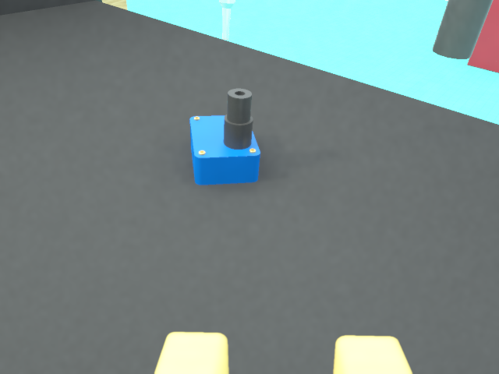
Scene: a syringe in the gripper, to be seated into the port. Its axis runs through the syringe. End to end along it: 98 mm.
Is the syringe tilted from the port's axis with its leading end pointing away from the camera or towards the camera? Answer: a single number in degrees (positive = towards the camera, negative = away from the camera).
6
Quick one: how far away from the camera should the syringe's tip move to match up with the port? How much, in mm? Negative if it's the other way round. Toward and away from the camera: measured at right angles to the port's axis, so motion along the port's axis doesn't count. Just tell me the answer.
3.0
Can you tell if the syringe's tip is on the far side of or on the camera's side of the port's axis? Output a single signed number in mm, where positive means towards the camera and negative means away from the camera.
3.0
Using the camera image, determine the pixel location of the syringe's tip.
(225, 39)
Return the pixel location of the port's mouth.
(239, 93)
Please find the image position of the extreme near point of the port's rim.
(239, 95)
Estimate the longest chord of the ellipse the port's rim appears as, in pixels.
10
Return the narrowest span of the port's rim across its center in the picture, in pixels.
4
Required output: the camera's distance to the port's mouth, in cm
28.5 cm
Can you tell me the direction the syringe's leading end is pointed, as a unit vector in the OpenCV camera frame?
[-0.07, 0.86, 0.50]
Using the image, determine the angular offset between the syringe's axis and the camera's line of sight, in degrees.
80
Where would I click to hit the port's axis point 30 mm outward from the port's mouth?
(242, 49)
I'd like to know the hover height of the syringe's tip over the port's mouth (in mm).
36.8
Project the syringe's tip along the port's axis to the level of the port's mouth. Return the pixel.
(224, 94)
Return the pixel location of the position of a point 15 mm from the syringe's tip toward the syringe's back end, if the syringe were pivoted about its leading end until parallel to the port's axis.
(226, 13)
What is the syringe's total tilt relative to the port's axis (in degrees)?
6
